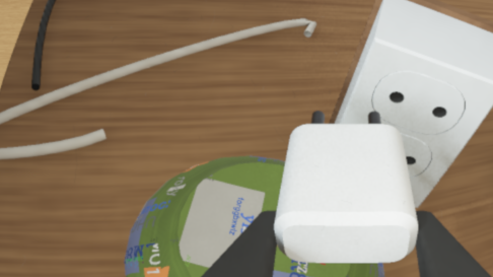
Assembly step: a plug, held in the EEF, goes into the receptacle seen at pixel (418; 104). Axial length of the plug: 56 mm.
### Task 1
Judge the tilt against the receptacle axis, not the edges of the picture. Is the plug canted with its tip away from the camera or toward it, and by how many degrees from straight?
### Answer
Tip away from the camera, 11°

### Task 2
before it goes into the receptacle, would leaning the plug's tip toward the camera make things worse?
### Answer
no

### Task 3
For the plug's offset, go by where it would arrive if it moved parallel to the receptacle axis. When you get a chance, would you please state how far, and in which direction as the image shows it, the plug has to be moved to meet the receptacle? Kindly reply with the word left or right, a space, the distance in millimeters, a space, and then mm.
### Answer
right 26 mm

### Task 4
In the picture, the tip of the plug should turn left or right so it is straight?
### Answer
right

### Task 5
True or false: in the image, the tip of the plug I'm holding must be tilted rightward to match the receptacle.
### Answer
True

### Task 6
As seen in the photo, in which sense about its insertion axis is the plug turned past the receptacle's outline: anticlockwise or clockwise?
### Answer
anticlockwise

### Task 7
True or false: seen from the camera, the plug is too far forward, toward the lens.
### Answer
True
